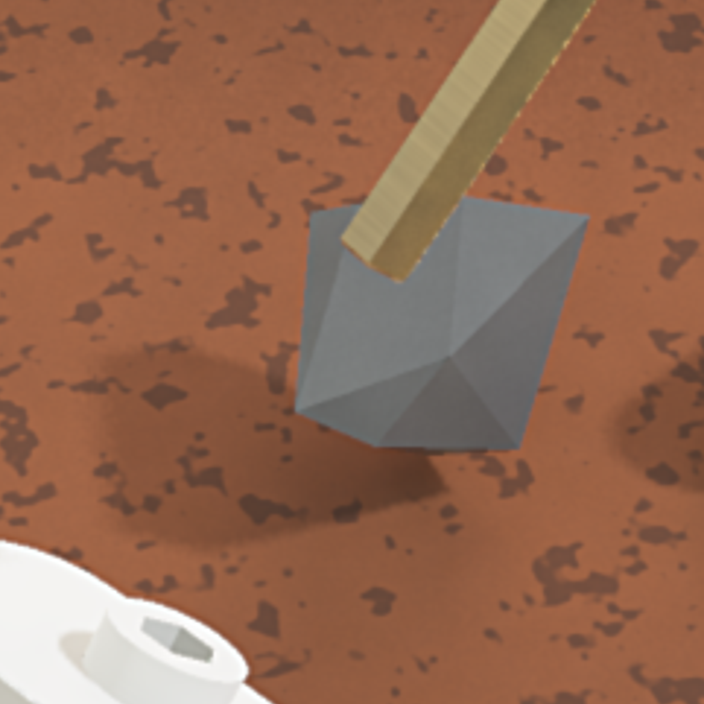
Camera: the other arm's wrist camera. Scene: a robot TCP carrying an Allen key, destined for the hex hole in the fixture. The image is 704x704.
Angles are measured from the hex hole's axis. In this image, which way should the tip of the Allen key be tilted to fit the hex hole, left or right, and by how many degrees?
Right, 7 degrees
